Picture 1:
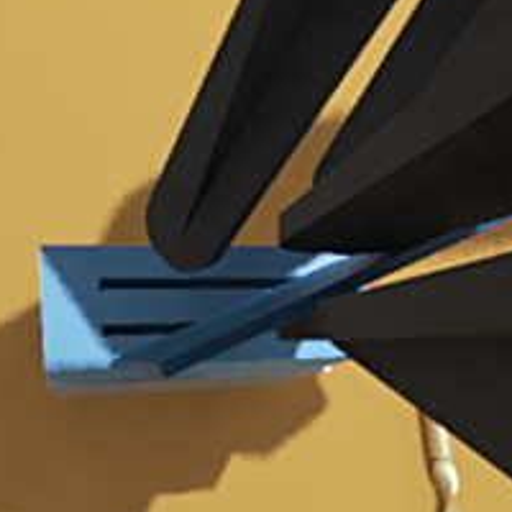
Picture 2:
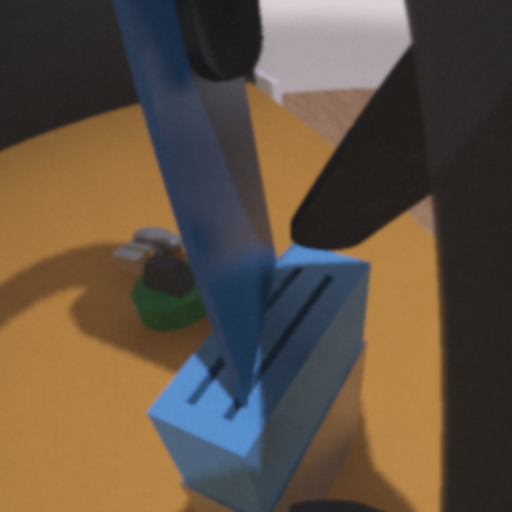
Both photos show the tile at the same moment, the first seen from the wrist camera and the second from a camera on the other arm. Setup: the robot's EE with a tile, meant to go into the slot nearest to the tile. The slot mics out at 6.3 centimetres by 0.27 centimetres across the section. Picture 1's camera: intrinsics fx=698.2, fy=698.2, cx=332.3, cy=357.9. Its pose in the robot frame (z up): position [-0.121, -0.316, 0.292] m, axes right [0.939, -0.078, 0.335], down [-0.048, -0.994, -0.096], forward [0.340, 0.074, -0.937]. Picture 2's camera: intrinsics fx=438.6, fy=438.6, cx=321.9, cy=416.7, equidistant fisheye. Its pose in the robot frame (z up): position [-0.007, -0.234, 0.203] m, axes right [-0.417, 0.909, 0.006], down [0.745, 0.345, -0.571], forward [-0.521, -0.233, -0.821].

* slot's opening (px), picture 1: [230, 326]
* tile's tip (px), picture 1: [227, 312]
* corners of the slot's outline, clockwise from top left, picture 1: [102, 325], [343, 317], [344, 327], [103, 335]
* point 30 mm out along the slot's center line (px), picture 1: [257, 307]
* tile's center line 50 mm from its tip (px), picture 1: [284, 296]
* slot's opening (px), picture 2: [250, 324]
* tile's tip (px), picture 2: [261, 319]
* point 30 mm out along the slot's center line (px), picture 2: [238, 238]
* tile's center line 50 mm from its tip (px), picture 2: [222, 157]
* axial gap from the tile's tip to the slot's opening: 2.4 mm
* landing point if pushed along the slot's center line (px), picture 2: [261, 325]
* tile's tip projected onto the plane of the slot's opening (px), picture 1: [226, 314]
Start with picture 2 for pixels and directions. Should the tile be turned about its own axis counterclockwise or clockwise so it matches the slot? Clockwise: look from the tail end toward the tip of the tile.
clockwise
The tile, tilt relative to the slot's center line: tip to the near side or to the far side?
near side
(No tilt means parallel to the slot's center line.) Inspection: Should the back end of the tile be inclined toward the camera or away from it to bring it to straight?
The back end should be inclined 3° toward the camera.
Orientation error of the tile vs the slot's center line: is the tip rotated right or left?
right
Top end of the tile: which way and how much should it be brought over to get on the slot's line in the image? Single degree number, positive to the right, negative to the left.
5°
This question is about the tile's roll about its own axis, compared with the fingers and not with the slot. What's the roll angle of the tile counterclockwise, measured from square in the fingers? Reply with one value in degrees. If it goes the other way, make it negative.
+25
